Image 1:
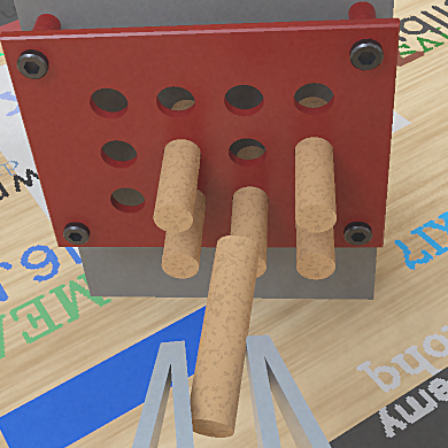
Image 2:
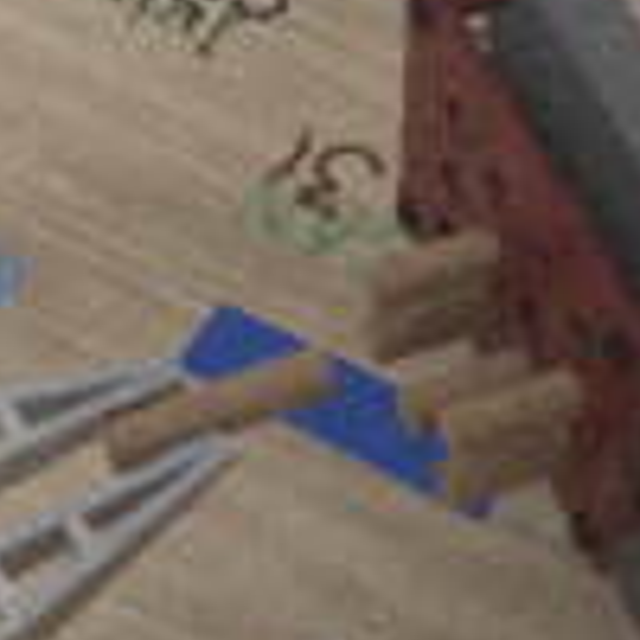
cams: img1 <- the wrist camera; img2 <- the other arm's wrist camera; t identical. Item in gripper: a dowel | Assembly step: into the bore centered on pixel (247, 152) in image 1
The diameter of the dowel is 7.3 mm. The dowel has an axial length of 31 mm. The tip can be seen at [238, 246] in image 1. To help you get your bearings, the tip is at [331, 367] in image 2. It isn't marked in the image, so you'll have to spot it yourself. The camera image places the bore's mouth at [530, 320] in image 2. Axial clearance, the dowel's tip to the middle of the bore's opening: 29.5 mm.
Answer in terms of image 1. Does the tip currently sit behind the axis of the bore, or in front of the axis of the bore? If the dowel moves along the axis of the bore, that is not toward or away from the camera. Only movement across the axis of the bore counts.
In front
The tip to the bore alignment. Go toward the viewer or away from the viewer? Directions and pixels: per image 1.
Away
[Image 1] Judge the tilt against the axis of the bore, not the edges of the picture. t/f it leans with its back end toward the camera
false
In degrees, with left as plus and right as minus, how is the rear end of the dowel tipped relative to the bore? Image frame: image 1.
+5°
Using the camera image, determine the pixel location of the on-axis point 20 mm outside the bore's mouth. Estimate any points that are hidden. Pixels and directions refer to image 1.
[243, 226]
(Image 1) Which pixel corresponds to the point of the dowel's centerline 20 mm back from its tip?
[220, 358]
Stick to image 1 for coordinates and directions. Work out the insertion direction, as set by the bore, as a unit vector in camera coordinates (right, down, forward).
[0.10, -0.66, 0.75]
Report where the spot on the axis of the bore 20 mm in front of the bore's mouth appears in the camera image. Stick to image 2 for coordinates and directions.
[397, 366]
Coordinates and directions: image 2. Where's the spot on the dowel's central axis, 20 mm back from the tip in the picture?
[187, 420]
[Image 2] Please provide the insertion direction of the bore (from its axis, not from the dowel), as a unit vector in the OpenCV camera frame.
[0.91, -0.31, 0.27]
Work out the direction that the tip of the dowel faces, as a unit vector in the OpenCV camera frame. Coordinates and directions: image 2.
[0.94, -0.34, 0.04]
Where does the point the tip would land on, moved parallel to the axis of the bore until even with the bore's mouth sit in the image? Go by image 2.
[533, 298]
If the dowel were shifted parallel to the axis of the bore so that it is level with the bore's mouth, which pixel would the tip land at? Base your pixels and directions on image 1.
[245, 133]
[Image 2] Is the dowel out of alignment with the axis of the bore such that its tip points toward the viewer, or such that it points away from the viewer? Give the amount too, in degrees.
14° toward
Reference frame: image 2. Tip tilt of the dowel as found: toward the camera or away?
As found, the tip is tilted 14° toward the camera.
